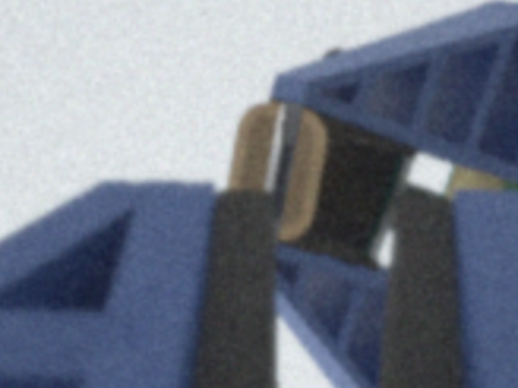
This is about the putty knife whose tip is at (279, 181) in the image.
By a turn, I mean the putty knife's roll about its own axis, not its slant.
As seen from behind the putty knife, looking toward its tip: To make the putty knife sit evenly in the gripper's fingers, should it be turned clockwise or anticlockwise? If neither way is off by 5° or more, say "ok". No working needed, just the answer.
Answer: Anticlockwise

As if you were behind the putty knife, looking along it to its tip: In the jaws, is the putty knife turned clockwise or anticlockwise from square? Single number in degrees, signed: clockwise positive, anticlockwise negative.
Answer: 7

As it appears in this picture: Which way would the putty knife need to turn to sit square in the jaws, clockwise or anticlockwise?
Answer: Clockwise
